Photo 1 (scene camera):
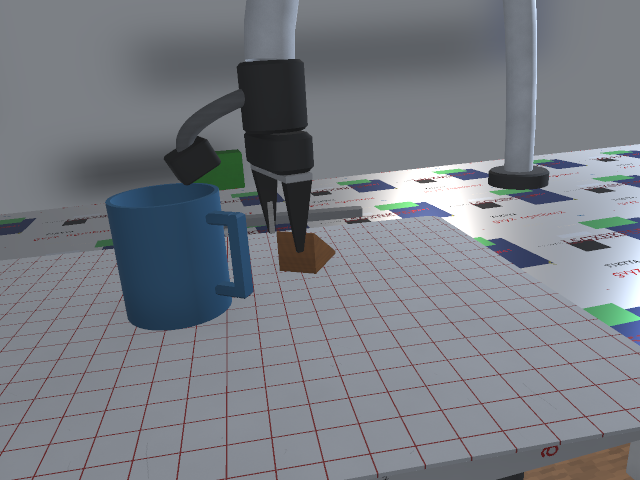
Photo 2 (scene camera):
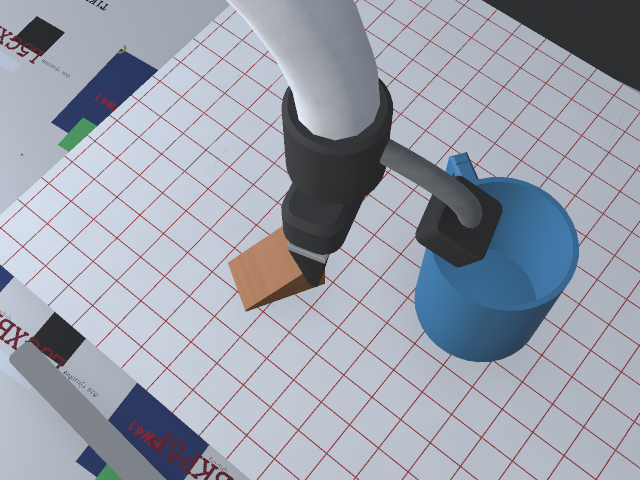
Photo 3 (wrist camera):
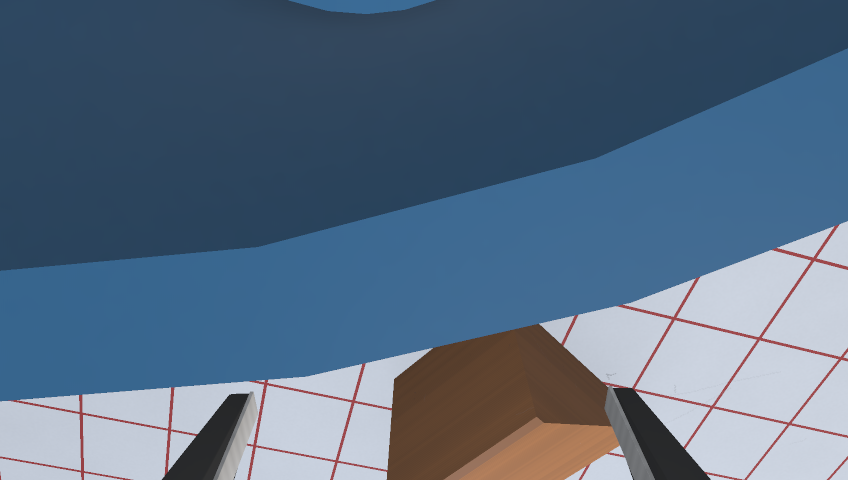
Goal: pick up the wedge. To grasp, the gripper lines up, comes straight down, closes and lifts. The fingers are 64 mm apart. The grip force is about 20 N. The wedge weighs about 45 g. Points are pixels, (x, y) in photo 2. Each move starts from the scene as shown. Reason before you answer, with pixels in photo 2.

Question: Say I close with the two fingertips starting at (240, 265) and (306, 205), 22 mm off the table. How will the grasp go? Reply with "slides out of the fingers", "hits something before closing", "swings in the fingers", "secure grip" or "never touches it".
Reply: Way in: clear.
The fingers overlap it by 9 mm from their tips.
They meet a corner or a slope.
That's too steep for friction to hold.
Answer: slides out of the fingers

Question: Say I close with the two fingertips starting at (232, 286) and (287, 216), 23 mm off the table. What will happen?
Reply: Way in: clear.
The fingers overlap it by 6 mm from their tips.
They meet a corner or a slope.
That's too steep for friction to hold.
Answer: It slips out as the fingers close.
